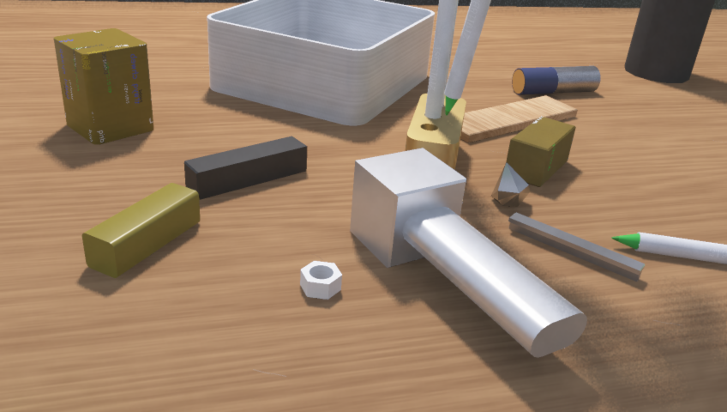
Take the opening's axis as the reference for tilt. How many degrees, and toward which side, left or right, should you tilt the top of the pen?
8 degrees, left

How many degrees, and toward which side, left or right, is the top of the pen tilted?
8 degrees, right

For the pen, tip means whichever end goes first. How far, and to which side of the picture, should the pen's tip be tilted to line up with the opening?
8° to the right

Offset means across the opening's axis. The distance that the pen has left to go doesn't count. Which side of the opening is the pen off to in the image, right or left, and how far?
Right, 8.8 mm

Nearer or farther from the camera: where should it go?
farther

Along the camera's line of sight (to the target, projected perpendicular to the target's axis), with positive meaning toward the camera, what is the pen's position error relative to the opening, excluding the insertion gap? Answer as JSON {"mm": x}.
{"mm": 3.6}

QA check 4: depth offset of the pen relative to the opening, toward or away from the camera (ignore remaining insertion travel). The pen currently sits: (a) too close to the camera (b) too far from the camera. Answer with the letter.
a

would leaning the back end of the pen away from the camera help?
yes

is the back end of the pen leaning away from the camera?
no
